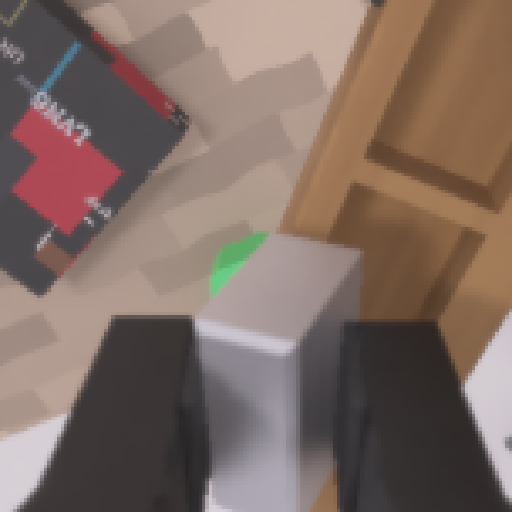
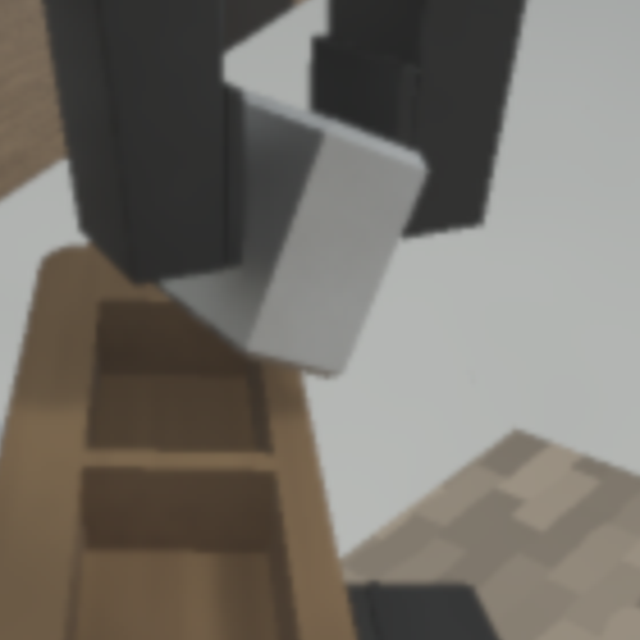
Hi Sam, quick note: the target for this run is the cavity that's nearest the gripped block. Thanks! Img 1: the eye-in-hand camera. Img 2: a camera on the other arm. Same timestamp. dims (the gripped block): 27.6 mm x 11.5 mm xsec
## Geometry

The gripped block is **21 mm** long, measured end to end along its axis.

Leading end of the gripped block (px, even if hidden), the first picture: (318, 333)
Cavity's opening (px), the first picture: (362, 322)
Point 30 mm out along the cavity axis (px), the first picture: (372, 467)
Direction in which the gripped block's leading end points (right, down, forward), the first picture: [0.40, -0.58, 0.71]
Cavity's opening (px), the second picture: (177, 368)
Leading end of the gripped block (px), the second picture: (231, 327)
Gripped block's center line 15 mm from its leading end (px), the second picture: (284, 180)
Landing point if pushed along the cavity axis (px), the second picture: (229, 362)
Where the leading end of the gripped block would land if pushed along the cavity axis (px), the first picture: (319, 318)
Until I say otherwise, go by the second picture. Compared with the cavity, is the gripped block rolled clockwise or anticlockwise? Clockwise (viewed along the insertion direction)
Anticlockwise
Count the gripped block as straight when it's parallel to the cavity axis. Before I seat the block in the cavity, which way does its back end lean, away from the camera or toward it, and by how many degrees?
Away from the camera, by 14.2 degrees.
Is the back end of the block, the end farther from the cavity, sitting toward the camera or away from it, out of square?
Away from it
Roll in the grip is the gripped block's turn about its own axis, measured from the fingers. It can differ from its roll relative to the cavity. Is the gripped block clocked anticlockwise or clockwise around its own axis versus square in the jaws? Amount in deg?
2.4 degrees anticlockwise
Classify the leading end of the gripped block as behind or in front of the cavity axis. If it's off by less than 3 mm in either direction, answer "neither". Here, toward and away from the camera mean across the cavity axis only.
neither
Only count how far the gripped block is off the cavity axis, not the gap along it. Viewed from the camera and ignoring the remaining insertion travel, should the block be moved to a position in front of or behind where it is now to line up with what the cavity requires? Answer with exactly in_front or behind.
in_front
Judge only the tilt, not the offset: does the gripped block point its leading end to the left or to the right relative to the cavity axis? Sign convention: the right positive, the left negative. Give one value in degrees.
-16.6
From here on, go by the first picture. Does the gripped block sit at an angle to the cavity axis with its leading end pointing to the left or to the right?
Right
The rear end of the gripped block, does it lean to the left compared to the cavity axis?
Yes
